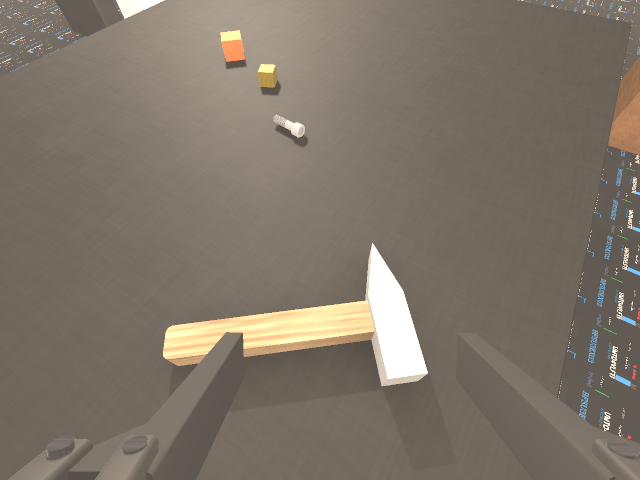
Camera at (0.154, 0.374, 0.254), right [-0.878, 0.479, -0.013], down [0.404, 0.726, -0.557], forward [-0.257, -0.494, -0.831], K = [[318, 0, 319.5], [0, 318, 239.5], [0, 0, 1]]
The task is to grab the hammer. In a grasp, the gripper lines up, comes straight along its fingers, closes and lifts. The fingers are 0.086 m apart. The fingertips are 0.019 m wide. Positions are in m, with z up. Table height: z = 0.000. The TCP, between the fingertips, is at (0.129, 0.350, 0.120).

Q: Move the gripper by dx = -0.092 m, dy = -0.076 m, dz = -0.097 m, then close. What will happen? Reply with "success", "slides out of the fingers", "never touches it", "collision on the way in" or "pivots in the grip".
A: pivots in the grip

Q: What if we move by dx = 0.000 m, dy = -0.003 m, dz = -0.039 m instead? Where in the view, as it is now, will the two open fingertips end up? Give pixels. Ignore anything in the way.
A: (257, 368) and (425, 369)

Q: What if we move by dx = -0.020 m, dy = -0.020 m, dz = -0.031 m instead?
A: (278, 317) and (440, 318)

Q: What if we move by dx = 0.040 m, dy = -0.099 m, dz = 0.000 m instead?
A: (104, 223) and (267, 223)

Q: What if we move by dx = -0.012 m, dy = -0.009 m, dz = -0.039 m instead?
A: (274, 346) and (437, 347)
